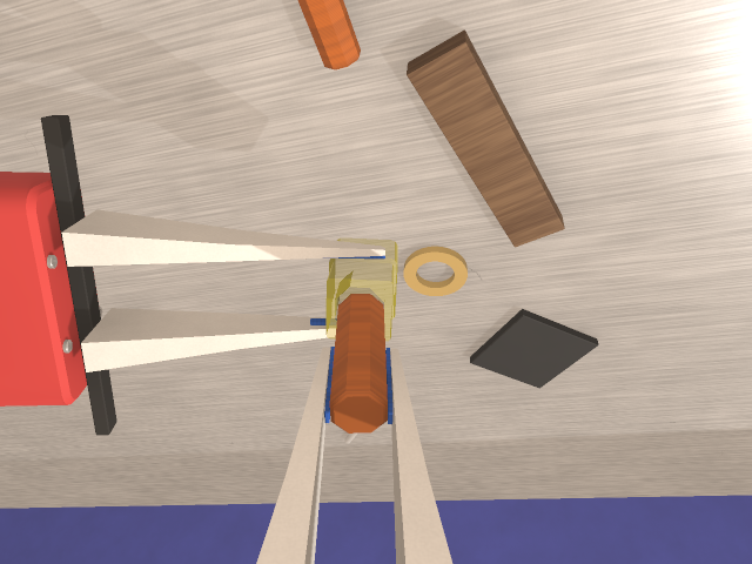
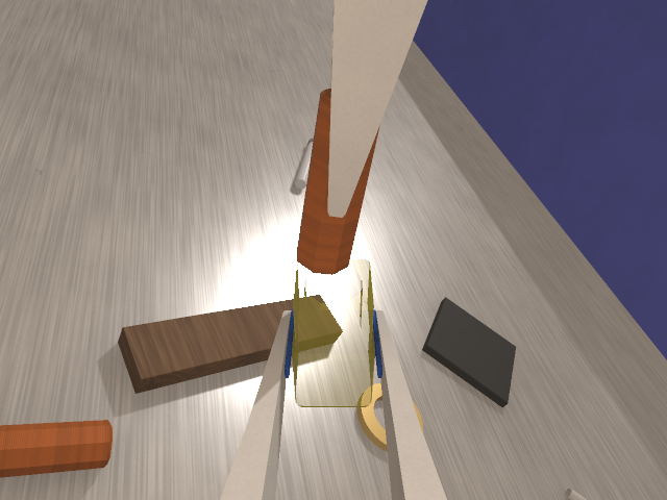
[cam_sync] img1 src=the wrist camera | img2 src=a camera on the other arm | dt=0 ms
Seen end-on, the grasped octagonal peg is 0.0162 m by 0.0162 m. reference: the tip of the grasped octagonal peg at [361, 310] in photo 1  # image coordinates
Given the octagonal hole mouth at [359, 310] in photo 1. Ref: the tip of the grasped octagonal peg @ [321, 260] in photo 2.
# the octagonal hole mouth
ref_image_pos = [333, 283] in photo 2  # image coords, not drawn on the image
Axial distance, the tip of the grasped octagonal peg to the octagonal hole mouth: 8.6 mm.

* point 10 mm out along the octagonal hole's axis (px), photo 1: [357, 321]
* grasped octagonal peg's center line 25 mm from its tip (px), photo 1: [360, 353]
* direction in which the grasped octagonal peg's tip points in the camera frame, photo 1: [-0.01, -0.51, 0.86]
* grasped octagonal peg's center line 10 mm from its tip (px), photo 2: [326, 234]
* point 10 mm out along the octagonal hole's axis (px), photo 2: [333, 259]
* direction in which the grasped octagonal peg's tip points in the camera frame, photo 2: [-0.16, 0.81, 0.56]
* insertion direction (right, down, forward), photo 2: [0.00, 0.79, 0.61]
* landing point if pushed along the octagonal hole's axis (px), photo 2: [322, 280]
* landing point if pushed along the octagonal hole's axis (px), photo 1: [362, 301]
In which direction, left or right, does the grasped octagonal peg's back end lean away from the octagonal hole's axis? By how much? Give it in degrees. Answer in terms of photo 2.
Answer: 9.4° right
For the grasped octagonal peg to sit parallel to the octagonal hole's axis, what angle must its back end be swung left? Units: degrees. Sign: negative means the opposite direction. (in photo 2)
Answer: 9.4
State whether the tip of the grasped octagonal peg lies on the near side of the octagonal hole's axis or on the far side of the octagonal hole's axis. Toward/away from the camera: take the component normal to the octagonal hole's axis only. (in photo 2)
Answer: far side
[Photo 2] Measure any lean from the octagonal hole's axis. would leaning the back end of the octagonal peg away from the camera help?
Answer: no
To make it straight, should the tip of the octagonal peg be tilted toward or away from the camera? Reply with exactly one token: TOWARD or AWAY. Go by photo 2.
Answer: AWAY
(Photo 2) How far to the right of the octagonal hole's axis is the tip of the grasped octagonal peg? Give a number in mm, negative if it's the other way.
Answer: -3.7
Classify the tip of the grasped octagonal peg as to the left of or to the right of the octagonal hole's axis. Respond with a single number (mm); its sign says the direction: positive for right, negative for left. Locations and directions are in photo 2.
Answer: -3.7
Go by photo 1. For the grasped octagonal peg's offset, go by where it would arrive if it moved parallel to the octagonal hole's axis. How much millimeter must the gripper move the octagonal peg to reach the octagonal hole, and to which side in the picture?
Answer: 0.8 mm to the left
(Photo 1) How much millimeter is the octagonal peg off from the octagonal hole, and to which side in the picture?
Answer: 0.8 mm to the right
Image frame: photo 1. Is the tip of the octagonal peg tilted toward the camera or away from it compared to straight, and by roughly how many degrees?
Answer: Toward the camera, 9.0°
